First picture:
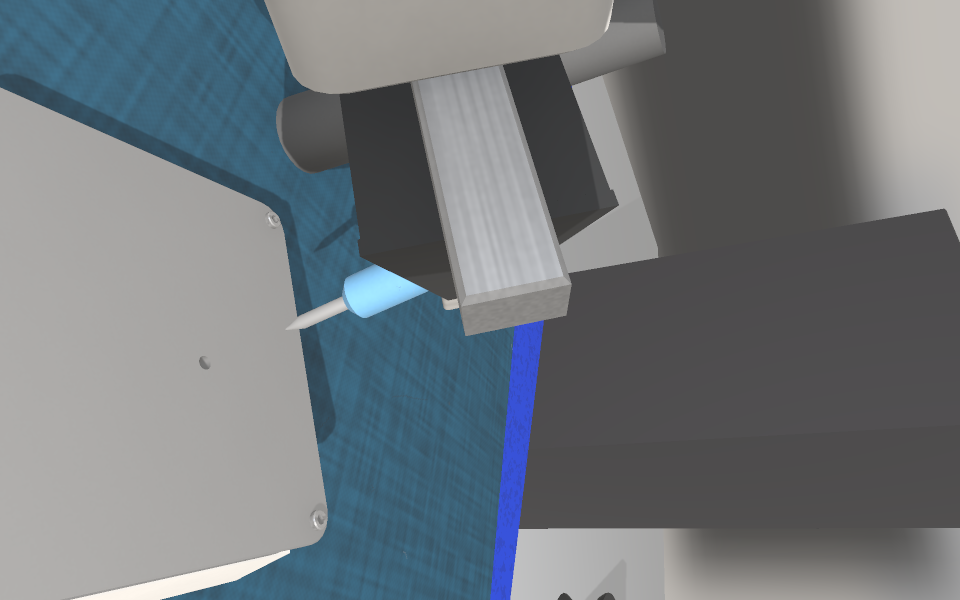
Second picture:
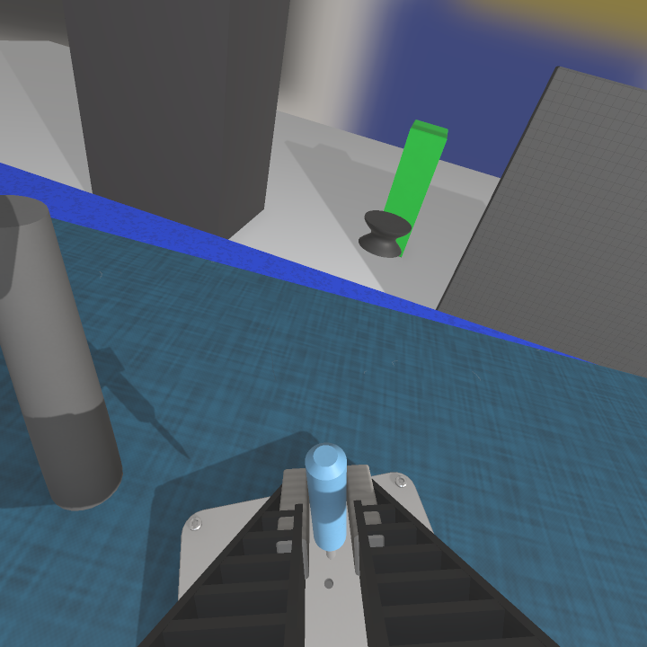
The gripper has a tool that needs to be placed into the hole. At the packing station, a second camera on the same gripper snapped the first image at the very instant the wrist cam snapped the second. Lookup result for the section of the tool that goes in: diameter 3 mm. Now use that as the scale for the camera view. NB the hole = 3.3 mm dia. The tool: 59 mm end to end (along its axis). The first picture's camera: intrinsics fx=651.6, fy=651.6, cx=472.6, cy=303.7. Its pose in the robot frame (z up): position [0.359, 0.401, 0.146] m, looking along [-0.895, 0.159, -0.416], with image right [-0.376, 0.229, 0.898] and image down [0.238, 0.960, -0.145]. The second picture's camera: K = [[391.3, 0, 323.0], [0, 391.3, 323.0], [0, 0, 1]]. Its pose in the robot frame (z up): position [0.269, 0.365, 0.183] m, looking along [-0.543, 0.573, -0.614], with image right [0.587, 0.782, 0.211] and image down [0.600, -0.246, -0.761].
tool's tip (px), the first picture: [286, 329]
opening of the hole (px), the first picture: [204, 362]
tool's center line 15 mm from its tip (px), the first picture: [341, 304]
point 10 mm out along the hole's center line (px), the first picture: [236, 349]
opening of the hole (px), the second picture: [328, 583]
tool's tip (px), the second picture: [331, 559]
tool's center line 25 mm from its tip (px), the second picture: [329, 524]
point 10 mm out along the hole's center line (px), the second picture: [329, 574]
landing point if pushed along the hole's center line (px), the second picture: [329, 583]
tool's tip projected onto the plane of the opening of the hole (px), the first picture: [204, 363]
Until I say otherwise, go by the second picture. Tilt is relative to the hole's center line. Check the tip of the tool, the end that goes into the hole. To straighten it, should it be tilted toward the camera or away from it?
Away from it
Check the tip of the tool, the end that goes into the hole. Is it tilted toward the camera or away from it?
Toward the camera
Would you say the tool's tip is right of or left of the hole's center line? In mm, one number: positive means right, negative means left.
0.1
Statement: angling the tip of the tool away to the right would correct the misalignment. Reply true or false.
false
